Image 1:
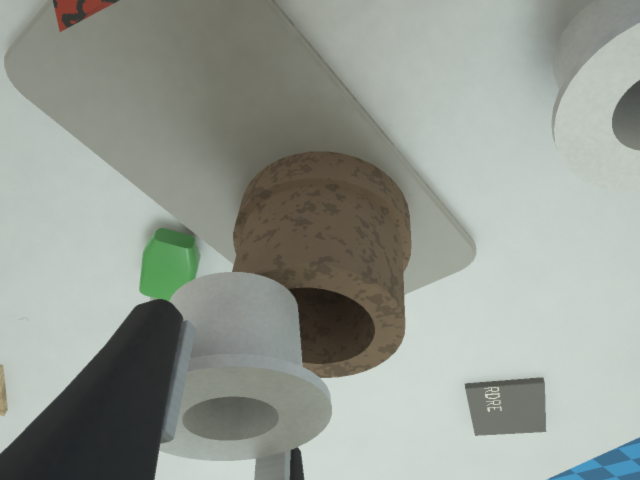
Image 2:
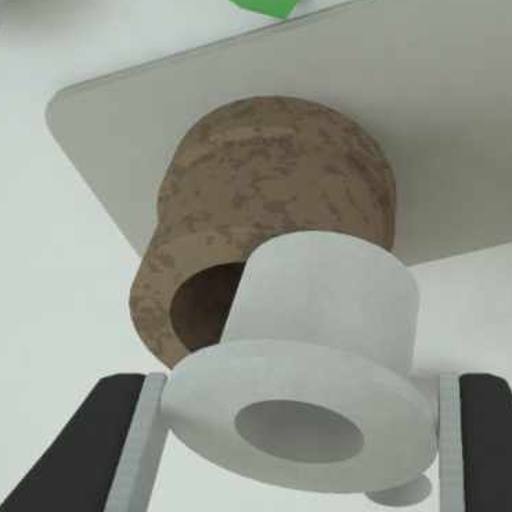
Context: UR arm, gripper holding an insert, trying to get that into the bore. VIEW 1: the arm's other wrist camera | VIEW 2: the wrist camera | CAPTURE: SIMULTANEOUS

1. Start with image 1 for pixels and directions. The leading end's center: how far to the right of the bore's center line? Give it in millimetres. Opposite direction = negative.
-15.1
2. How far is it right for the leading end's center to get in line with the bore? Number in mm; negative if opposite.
15.1
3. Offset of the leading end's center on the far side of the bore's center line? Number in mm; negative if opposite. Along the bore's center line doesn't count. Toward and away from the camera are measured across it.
-5.2
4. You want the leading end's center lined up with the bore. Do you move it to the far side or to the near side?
far side
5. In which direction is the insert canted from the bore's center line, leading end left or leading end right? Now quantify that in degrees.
left, 10°
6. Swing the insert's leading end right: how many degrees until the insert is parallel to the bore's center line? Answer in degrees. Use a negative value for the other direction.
10
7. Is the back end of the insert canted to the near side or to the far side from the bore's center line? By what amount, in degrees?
far side, 1°
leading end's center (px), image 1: [233, 313]
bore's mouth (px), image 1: [312, 328]
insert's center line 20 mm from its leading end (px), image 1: [231, 417]
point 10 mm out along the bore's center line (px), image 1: [307, 373]
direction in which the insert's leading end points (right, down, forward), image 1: [-0.08, -0.72, 0.69]
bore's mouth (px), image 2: [254, 323]
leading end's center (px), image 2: [332, 290]
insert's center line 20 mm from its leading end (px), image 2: [300, 430]
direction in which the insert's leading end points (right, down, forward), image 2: [0.10, -0.70, 0.71]
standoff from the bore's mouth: 3.5 mm
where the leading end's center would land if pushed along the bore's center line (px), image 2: [334, 272]
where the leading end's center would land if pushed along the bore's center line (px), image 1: [237, 299]
